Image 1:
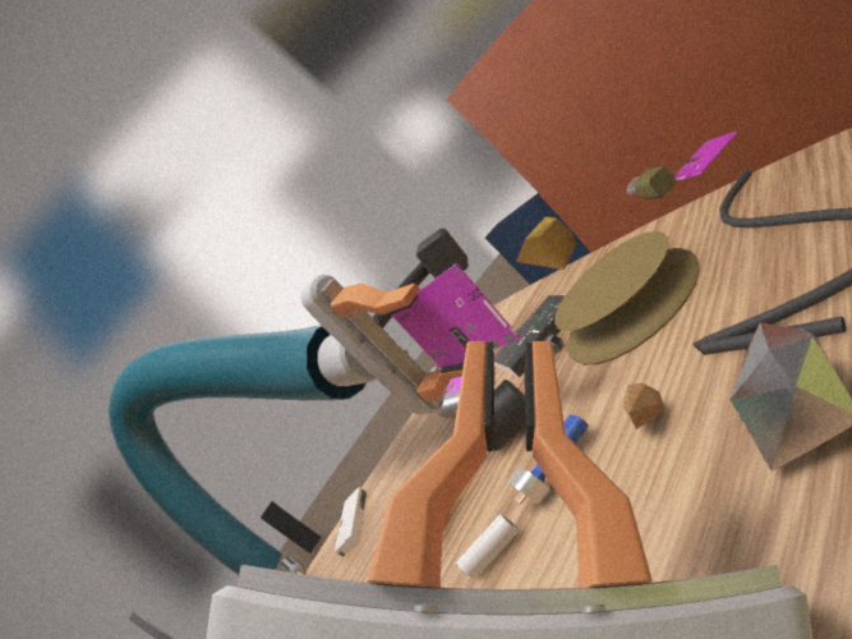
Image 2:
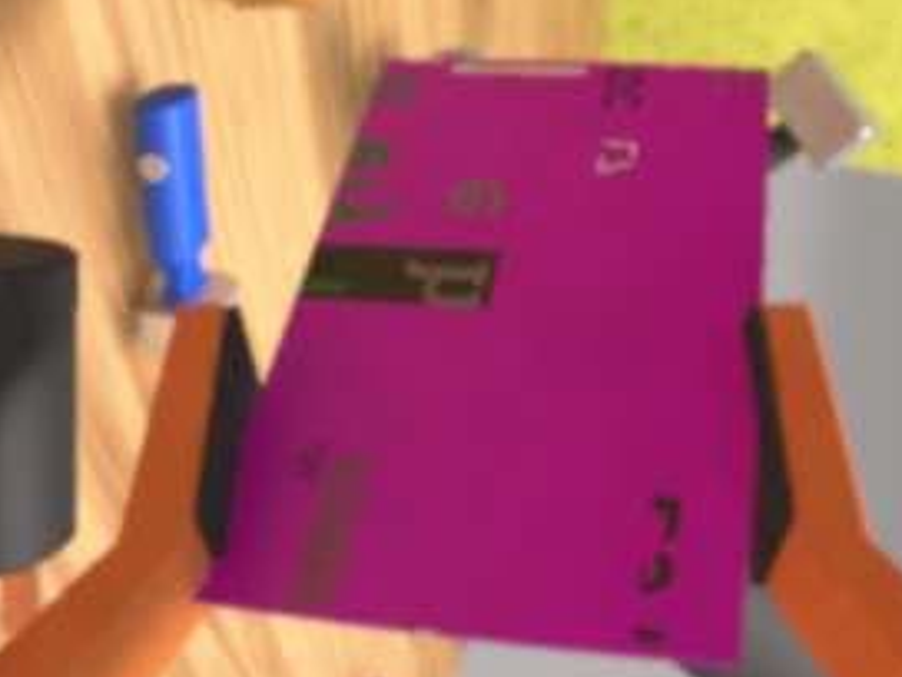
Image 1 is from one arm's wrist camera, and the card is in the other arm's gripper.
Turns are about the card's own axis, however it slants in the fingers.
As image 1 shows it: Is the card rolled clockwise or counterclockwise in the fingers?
Clockwise
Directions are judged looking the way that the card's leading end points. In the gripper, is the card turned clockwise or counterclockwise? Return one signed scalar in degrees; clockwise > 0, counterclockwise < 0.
-7
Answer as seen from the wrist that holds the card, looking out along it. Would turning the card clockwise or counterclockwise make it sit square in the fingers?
Clockwise
